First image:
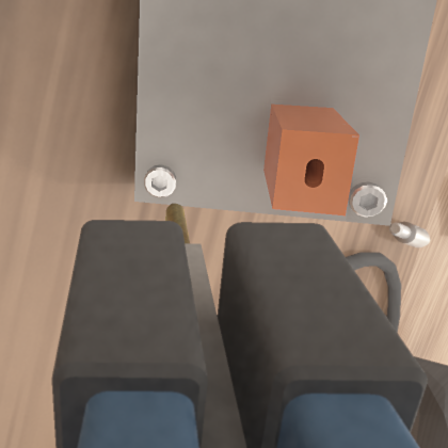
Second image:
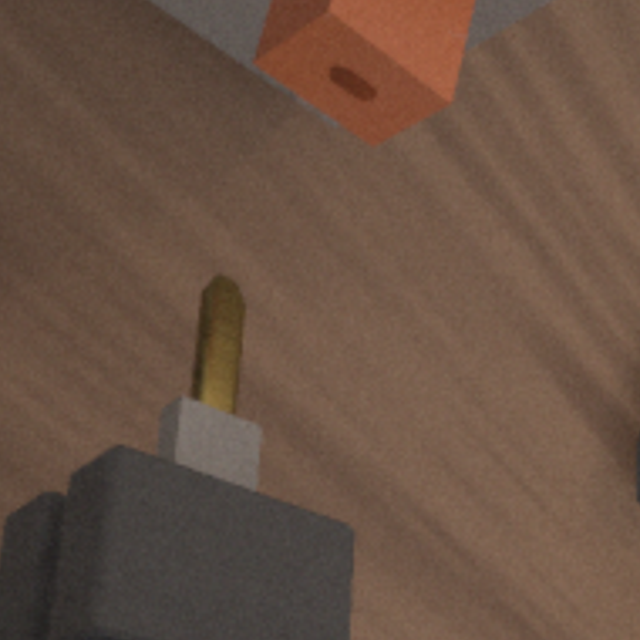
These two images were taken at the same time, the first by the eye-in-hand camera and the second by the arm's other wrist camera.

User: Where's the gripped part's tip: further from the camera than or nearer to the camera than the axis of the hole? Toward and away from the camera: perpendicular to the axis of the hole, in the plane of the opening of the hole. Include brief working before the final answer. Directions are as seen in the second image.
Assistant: The second image: tip at (225, 280), hole at (352, 83)
The first image: tip at (173, 210), hole at (314, 173)
Let g be the gap along the axis, d the offset away from the second image's camera, and s the offset to the right in the second image
s ≈ -6.4 mm
In the second image it looks 21.3 mm out along the axis: 0.81 g + 0.58 d + 0.02 s = 21.3
In the first image it looks -19.6 mm across the axis (right is positive): -1.0 d - 0.1 s = -19.6
Solving: g = 12.0 mm, d = 20.2 mm
Answer: Further

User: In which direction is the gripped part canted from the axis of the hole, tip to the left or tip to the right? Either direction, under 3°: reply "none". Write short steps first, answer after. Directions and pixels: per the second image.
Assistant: Tip at (225, 280)
10 mm back along its center line: (216, 369)
If it were straight, that would be at (200, 371)
The difference has a component of 15.8 px to the right
At about 10.85 px/mm, that's 15.8 / 10.85 = 1.5 mm
Its tail end leans asin(1.5 / 10) = 9° that way, so its tip points to the left
Answer: Left

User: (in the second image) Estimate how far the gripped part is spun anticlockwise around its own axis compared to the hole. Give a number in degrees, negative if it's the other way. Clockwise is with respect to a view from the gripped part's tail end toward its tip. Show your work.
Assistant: Across its tip, its midline runs from (215, 275) to (235, 285)
Matched to the hole, that would run from (215, 275) to (235, 285)
So it's rolled about 0°
Answer: 0

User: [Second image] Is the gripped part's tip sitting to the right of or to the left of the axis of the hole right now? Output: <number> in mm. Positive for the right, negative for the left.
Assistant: -6.4

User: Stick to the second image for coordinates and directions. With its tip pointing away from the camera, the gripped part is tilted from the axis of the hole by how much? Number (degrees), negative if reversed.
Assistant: 7

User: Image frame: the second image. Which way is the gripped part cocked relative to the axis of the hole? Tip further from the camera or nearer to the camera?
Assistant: Further
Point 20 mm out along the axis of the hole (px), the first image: (343, 230)
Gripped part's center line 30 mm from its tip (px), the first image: (198, 379)
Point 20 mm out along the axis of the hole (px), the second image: (301, 281)
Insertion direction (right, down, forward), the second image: [0.17, -0.94, 0.30]
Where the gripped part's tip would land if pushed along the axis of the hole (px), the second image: (253, 178)
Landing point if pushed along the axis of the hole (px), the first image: (180, 181)
